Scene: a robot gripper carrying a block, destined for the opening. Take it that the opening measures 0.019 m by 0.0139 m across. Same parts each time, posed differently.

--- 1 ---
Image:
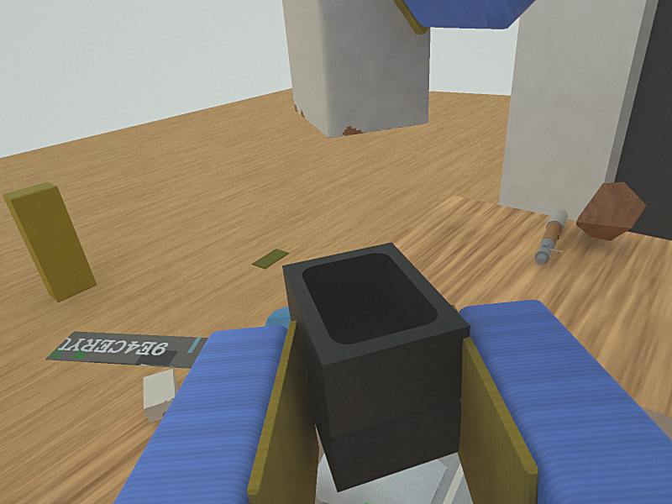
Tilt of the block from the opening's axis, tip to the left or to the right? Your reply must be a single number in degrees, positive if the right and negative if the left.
0
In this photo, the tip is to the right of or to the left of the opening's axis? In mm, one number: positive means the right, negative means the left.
0.0
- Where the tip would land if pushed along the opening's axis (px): (363, 291)

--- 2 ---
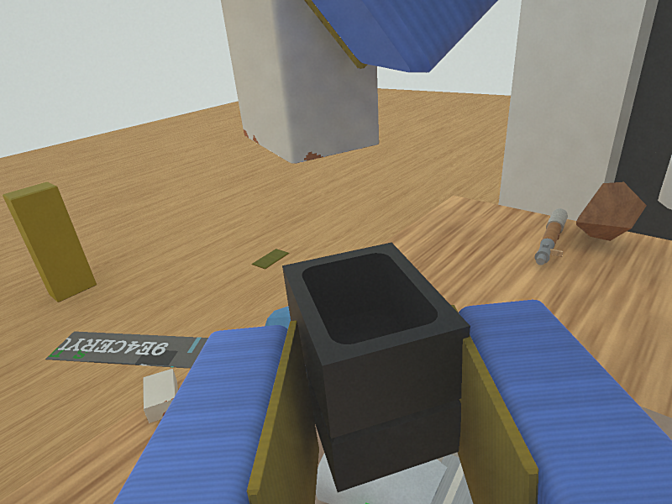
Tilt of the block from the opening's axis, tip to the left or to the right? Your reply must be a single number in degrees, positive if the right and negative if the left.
0
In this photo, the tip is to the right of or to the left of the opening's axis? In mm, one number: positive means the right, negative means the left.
-5.6
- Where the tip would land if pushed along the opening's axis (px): (322, 289)
